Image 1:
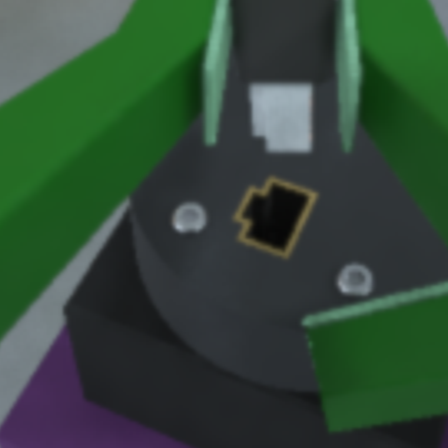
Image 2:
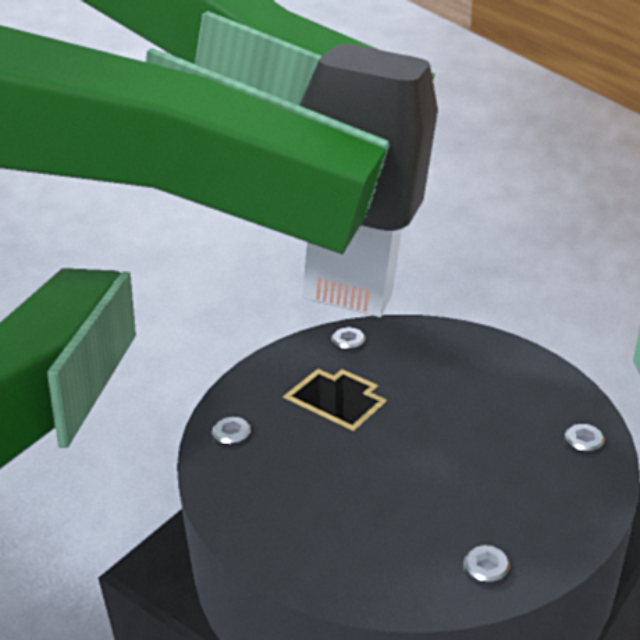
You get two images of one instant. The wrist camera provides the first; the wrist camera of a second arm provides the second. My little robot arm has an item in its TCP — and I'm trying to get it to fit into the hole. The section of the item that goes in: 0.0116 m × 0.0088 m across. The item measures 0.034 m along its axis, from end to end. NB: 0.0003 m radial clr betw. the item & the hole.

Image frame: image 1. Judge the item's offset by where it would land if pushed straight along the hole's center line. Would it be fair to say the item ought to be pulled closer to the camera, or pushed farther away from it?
pulled
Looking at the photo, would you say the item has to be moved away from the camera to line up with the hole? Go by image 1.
No
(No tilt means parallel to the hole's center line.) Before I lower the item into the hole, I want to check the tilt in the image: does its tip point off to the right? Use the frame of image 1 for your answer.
Yes
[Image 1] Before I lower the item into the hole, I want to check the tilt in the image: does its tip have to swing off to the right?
No
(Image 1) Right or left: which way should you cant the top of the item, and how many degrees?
Right, 4 degrees
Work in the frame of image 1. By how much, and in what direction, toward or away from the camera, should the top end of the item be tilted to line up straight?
6° toward the camera
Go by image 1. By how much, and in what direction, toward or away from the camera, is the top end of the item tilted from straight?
6° away from the camera
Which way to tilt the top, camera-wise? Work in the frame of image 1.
Toward the camera.
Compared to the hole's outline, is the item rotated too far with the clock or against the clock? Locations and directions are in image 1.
against
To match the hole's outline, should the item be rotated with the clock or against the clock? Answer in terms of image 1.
with
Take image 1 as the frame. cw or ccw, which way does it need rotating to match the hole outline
cw
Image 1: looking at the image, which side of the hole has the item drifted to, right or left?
right
